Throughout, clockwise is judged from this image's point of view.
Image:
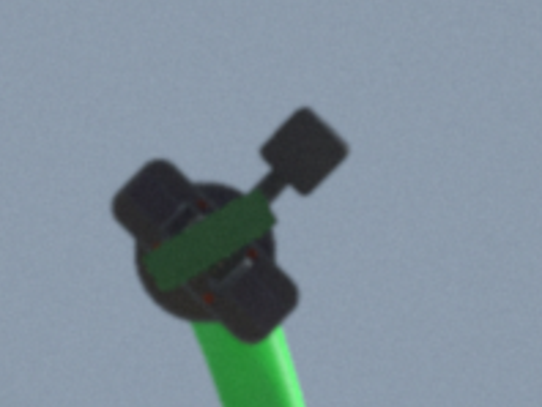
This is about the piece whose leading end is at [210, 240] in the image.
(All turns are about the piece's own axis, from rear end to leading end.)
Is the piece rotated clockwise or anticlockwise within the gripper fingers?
clockwise
